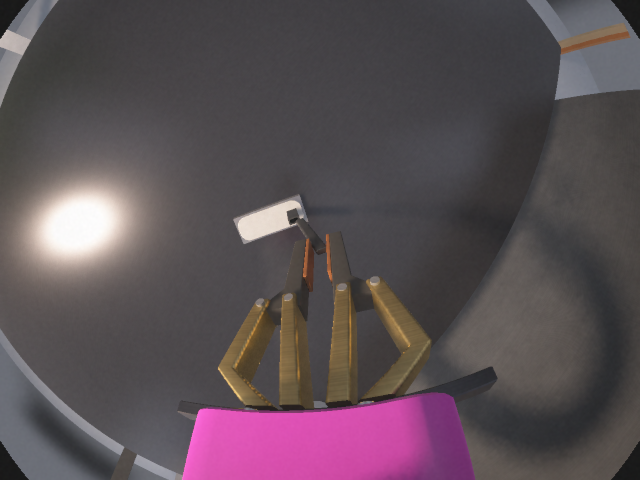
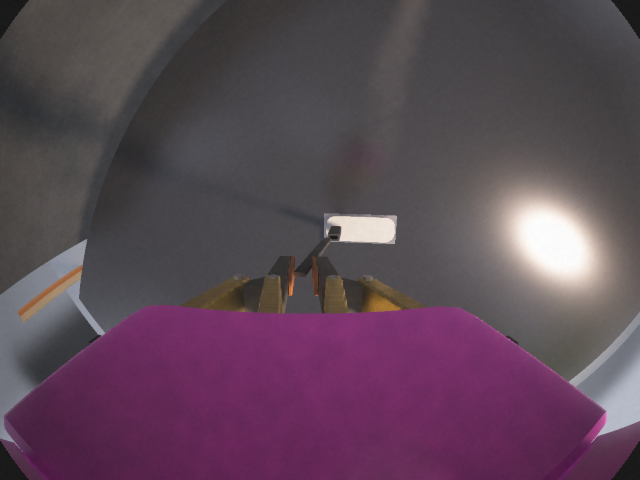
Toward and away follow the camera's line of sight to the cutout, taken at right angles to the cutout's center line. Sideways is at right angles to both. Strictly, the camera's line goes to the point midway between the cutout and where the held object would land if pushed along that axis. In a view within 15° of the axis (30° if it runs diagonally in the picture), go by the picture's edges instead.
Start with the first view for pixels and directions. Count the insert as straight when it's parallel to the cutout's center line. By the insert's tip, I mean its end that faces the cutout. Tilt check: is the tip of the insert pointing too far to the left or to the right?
left

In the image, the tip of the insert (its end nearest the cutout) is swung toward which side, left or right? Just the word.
left

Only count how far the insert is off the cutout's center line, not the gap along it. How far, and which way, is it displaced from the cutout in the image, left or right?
5 mm right
